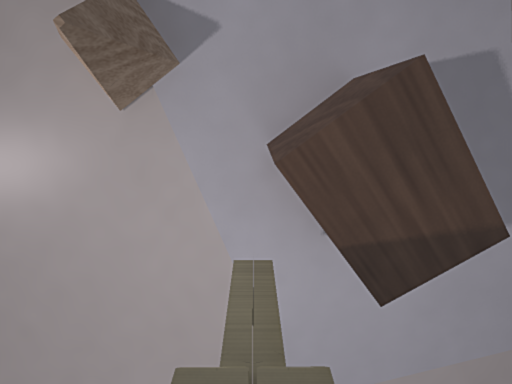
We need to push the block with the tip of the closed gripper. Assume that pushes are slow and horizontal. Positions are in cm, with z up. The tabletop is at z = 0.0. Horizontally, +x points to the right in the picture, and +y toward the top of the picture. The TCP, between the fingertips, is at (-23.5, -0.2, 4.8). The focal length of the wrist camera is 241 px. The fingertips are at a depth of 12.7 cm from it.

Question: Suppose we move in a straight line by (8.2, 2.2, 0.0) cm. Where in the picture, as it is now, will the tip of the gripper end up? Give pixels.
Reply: (416, 238)

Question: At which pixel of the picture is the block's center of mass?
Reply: (366, 181)

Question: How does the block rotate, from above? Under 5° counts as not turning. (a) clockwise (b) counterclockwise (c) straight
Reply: b

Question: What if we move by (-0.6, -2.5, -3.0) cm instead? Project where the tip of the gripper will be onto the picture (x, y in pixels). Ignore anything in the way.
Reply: (244, 278)

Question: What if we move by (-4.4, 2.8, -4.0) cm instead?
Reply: (185, 199)

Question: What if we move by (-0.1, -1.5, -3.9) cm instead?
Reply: (251, 258)

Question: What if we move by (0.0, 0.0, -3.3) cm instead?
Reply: (253, 243)
